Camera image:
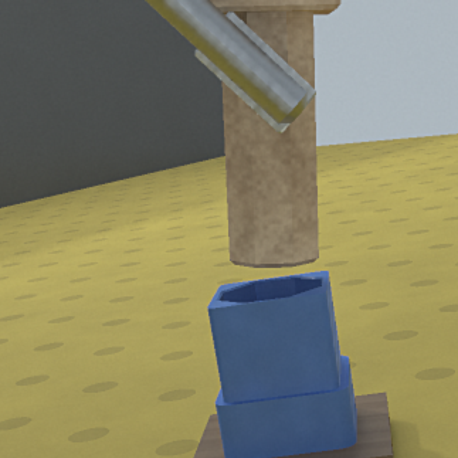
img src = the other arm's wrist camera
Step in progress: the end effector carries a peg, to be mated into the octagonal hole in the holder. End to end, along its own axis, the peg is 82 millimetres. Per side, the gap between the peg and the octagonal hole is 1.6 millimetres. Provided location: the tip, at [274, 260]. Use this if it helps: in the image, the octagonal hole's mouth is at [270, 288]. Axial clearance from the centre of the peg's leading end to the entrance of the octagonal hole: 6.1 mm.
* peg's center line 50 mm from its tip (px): [267, 43]
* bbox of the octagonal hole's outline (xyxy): [218, 276, 320, 302]
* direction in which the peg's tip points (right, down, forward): [0.02, 0.97, 0.25]
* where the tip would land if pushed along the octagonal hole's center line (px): [278, 285]
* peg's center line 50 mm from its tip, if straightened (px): [240, 46]

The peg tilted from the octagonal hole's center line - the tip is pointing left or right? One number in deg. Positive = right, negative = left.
-7

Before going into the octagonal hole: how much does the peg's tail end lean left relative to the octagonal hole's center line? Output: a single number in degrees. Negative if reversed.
-7
